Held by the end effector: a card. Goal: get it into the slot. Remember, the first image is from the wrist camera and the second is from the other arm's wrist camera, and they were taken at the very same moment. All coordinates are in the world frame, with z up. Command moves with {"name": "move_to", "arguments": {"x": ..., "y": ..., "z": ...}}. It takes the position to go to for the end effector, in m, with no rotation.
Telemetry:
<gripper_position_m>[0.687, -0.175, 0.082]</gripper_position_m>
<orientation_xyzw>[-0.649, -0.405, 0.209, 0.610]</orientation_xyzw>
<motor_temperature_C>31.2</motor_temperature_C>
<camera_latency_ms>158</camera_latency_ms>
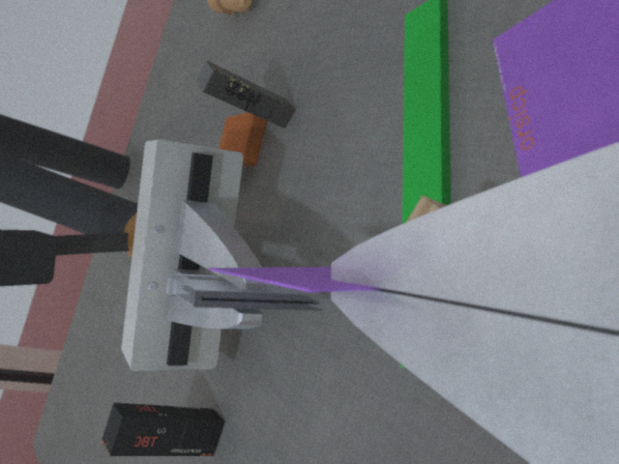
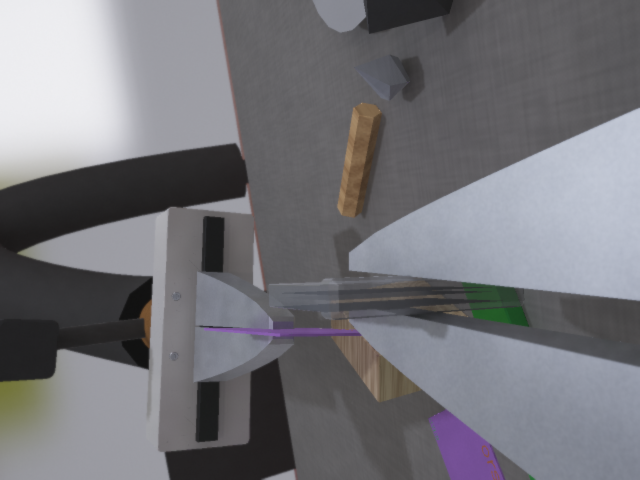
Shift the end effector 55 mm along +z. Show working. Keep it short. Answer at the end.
Now at [0.687, -0.175, 0.082]
Move by [0.000, 0.000, 0.055]
x: 0.687 + 0.000 = 0.687
y: -0.175 + 0.000 = -0.175
z: 0.082 + 0.055 = 0.137
Answer: {"name": "move_to", "arguments": {"x": 0.687, "y": -0.175, "z": 0.137}}

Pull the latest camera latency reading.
158 ms
